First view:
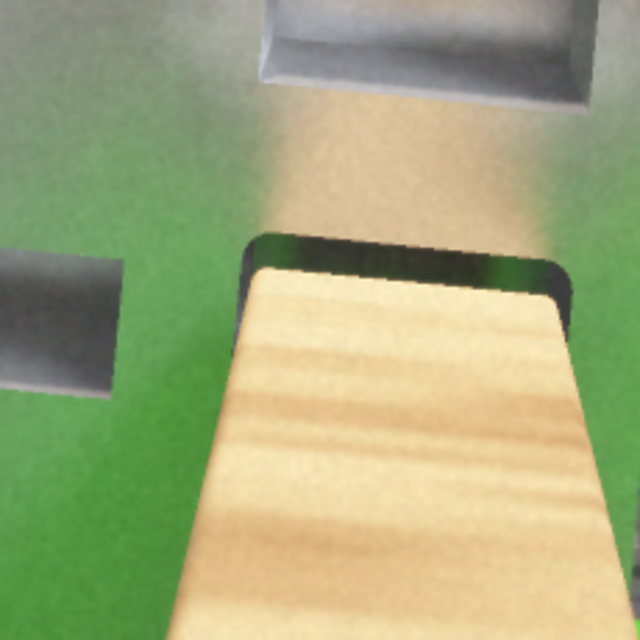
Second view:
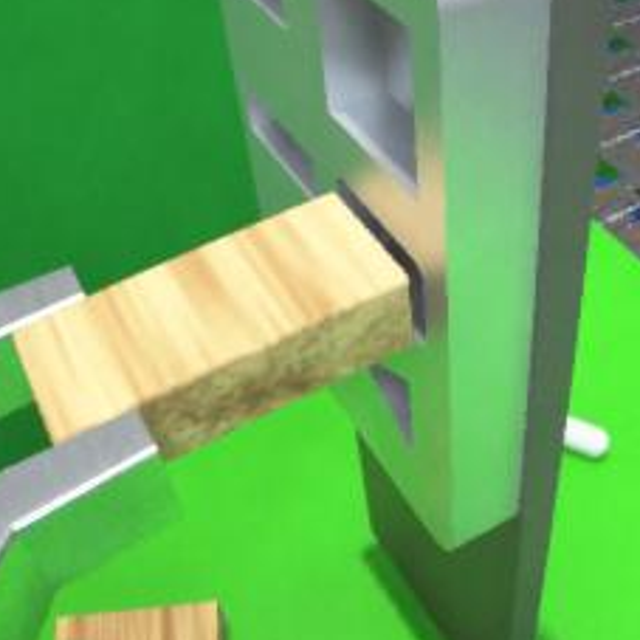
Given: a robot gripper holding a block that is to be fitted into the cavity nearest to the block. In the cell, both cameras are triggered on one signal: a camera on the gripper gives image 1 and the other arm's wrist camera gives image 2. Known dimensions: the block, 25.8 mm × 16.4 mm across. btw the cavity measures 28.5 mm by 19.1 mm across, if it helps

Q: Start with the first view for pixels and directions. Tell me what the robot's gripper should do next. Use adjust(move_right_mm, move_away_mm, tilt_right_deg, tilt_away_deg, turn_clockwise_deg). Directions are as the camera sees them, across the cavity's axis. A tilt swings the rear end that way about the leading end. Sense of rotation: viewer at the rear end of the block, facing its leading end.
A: adjust(0.2, -0.7, 0, 0, 0)

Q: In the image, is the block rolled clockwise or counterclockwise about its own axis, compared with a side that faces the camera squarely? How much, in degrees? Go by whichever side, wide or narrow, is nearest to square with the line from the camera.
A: 5.2 degrees clockwise
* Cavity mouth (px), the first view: [399, 358]
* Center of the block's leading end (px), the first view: [396, 378]
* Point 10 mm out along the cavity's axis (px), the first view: [398, 446]
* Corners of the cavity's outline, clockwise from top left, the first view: [244, 229], [575, 262], [555, 488], [222, 453]
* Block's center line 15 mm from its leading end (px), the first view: [395, 527]
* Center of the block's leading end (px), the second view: [372, 267]
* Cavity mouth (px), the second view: [380, 261]
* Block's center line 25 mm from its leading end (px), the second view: [237, 327]
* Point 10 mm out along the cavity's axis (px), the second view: [327, 284]
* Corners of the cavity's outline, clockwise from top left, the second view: [336, 172], [422, 269], [426, 353], [346, 254]
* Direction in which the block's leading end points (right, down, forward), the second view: [0.86, -0.41, 0.31]
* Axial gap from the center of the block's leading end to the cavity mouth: 1 mm
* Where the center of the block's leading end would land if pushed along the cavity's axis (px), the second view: [380, 263]
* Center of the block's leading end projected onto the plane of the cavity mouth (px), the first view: [396, 366]

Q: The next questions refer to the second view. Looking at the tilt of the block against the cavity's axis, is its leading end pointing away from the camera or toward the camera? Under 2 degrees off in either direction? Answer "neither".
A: neither
